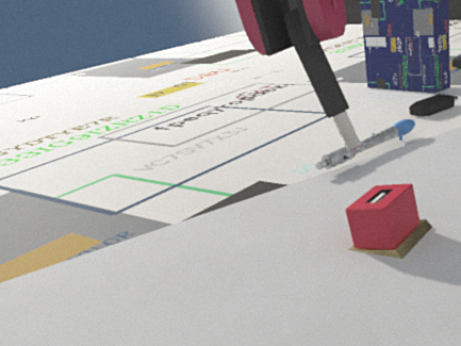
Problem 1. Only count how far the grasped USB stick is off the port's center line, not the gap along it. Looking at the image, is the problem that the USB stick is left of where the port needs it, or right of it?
It's left of it.
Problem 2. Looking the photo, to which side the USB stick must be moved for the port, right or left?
Right
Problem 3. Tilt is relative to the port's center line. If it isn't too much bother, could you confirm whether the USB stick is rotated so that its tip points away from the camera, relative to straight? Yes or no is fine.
No
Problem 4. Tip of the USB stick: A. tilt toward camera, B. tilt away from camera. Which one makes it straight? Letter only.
B
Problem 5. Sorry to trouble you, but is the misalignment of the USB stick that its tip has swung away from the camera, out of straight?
No
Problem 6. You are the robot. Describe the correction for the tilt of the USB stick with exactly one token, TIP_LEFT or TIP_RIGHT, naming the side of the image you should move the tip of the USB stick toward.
TIP_LEFT
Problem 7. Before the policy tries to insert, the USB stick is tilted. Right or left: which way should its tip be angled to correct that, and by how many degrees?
Left, 12 degrees
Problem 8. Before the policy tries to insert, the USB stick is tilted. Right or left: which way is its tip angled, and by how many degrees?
Right, 12 degrees
